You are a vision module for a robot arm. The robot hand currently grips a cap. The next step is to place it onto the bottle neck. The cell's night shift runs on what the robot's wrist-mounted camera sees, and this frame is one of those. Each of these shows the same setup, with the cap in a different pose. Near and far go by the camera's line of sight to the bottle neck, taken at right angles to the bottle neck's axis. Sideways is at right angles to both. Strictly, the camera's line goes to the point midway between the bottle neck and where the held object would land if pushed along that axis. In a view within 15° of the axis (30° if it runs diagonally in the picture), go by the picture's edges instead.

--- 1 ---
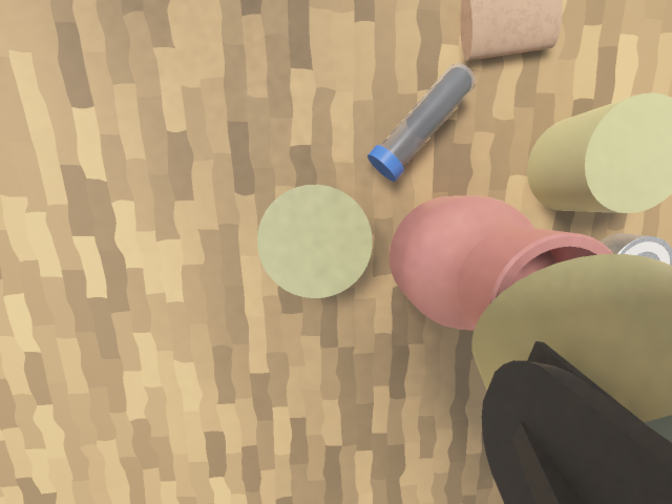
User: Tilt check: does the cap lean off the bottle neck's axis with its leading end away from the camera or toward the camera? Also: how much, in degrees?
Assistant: Away, 2°
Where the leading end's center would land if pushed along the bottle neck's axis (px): (537, 317)

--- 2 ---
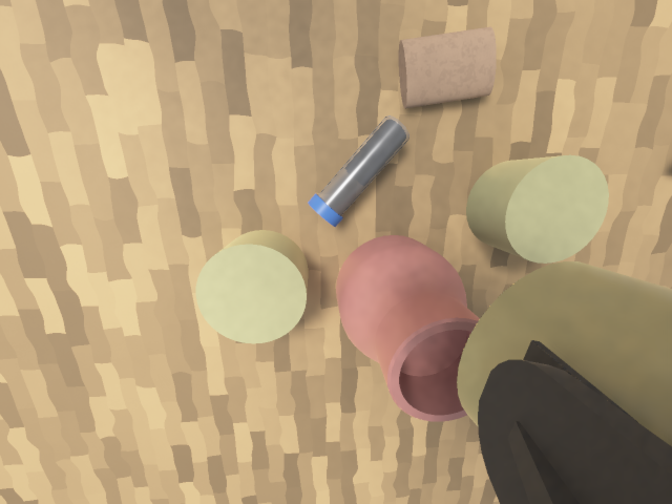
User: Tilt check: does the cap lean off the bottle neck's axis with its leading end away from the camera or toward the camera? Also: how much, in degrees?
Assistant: Toward, 9°
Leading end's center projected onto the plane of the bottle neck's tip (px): (494, 317)

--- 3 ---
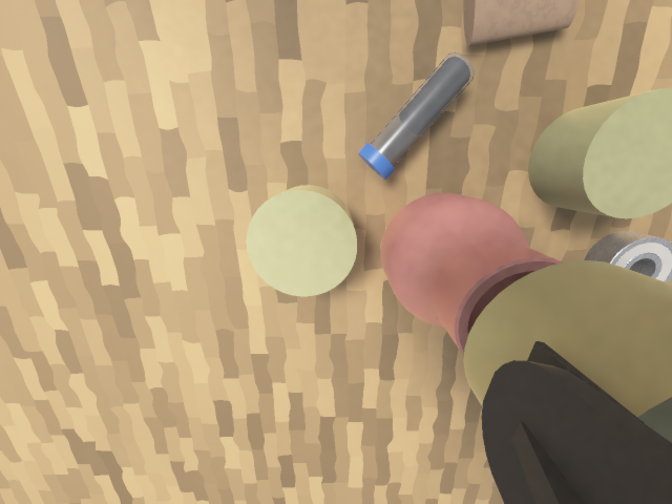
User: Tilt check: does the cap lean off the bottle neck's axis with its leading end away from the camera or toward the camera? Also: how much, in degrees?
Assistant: 0°
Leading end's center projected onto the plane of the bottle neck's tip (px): (524, 320)

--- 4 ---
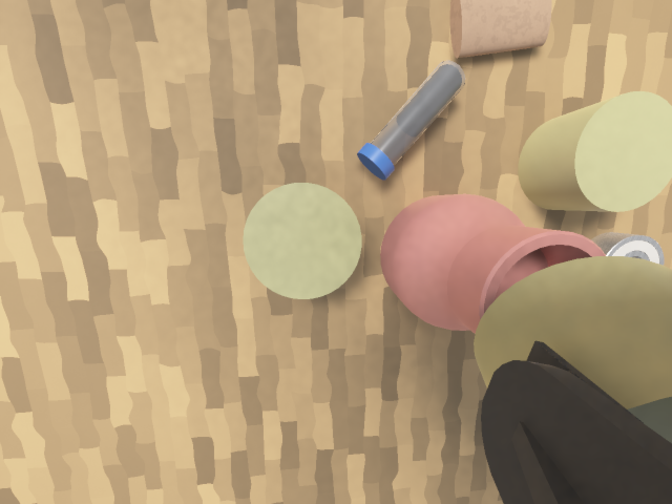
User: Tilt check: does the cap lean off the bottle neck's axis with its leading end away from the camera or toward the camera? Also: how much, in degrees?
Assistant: Away, 6°
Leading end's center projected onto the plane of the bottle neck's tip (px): (542, 323)

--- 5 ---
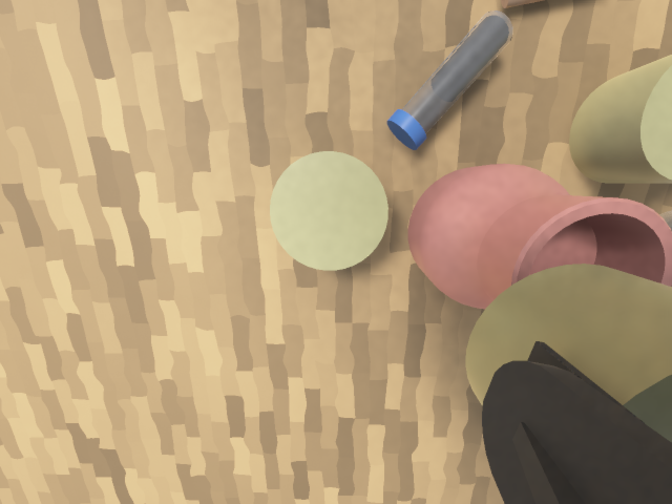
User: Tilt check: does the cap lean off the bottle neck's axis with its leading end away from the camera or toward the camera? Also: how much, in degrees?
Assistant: 0°
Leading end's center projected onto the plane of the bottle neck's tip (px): (544, 340)

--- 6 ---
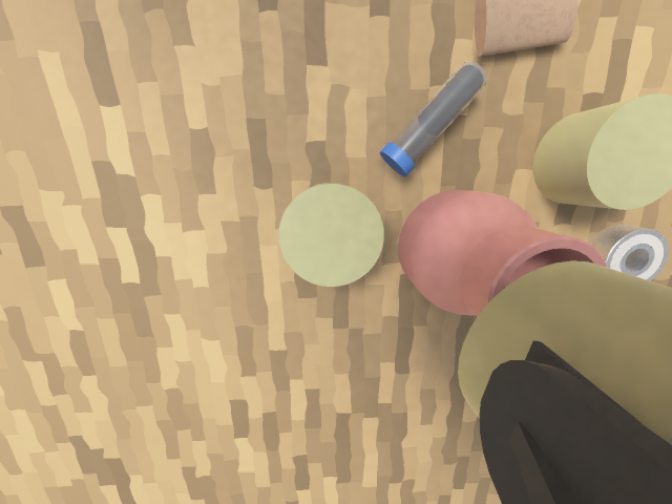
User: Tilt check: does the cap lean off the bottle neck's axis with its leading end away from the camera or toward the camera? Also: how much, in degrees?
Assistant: Toward, 6°
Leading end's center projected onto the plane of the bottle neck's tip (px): (493, 309)

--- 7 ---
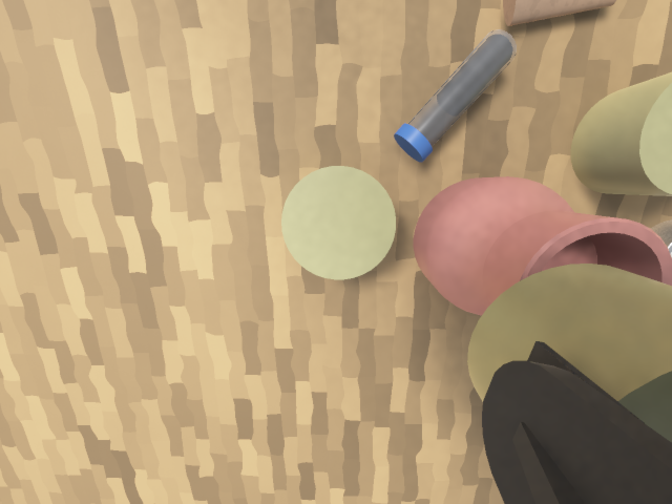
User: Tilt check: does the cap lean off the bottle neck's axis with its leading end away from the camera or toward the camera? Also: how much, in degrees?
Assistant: Away, 2°
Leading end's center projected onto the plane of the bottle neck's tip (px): (540, 334)
